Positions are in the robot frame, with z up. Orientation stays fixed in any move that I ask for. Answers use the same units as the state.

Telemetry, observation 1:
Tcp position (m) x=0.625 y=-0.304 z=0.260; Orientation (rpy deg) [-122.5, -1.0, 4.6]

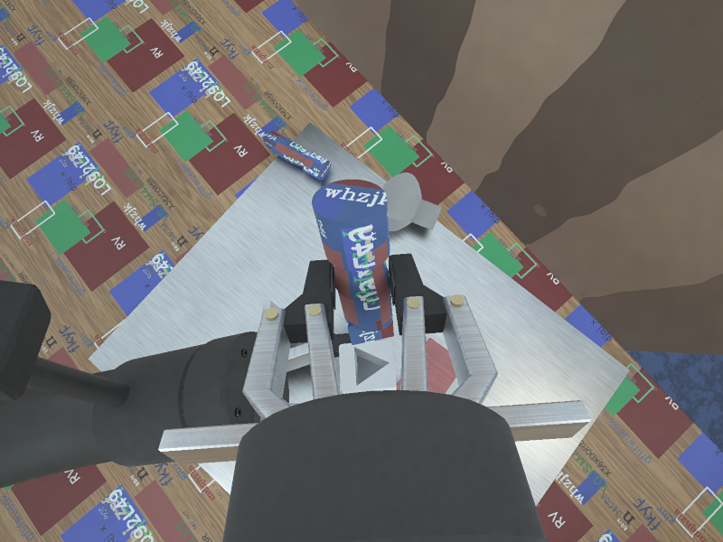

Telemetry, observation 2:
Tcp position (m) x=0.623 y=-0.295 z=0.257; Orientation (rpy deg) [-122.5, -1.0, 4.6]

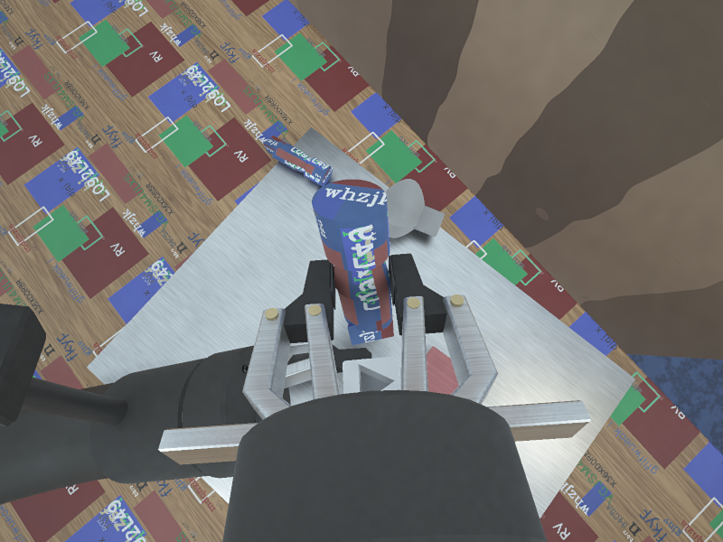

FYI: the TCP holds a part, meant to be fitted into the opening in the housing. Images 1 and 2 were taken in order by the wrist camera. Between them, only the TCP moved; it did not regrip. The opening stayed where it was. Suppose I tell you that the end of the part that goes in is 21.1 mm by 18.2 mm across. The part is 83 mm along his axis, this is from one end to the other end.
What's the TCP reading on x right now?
0.623
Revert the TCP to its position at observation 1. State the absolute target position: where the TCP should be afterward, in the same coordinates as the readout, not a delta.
x=0.625 y=-0.304 z=0.260
